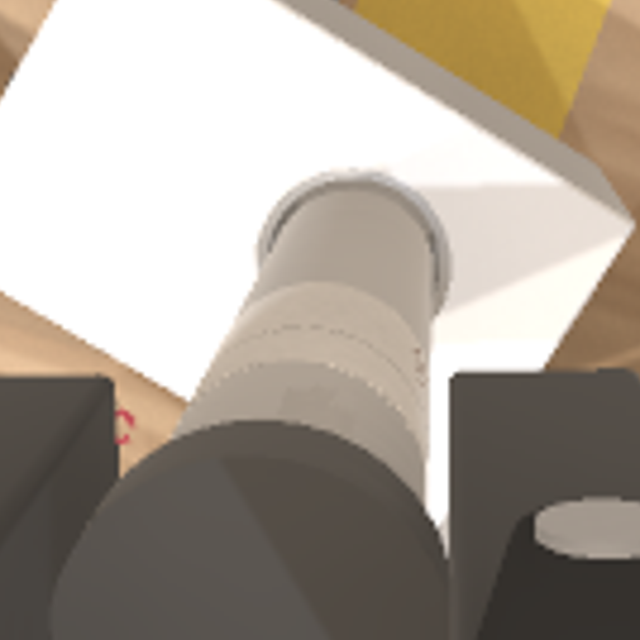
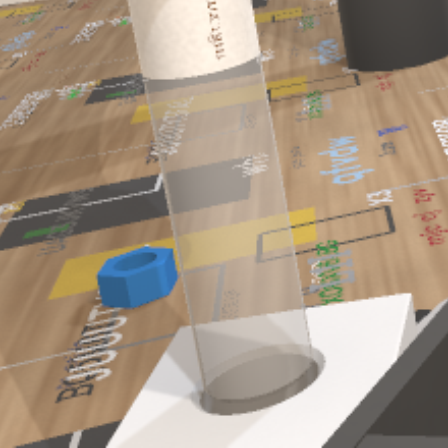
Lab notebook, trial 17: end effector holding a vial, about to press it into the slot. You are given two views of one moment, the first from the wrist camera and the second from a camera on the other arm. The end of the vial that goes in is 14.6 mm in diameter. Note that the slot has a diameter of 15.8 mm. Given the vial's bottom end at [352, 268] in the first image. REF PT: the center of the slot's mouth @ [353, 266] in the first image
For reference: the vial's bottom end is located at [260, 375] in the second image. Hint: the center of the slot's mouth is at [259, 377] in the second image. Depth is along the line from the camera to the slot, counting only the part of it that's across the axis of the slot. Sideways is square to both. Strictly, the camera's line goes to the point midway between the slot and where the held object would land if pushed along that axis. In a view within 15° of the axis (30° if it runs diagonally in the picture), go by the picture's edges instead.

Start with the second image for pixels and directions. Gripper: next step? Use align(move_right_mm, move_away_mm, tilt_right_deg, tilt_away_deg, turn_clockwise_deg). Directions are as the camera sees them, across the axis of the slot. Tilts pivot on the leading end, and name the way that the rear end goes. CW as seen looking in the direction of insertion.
align(-0.1, 0.0, 0, 0, 0)
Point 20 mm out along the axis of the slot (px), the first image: [342, 311]
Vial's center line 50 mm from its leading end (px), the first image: [315, 408]
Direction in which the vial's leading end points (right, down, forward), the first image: [0.00, -0.24, 0.97]
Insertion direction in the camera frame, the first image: [0.00, -0.24, 0.97]
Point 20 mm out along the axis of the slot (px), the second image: [234, 241]
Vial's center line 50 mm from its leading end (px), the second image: [195, 26]
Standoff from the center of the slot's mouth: 0.2 mm
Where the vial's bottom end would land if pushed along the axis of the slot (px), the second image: [260, 376]
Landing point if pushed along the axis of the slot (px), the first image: [352, 268]
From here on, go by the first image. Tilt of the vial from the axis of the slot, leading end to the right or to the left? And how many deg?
0°
